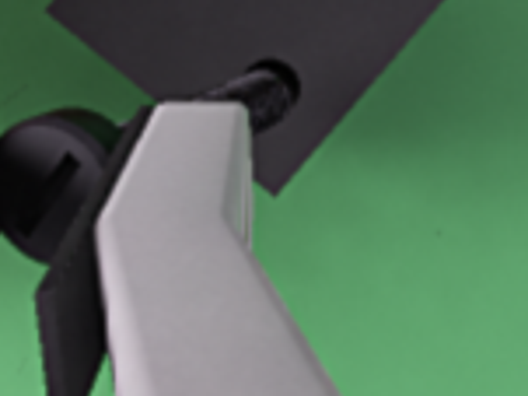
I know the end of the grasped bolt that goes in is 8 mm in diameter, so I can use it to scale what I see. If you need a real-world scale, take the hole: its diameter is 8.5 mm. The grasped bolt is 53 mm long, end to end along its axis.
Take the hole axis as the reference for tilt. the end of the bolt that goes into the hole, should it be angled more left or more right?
left

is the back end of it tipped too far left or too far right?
left
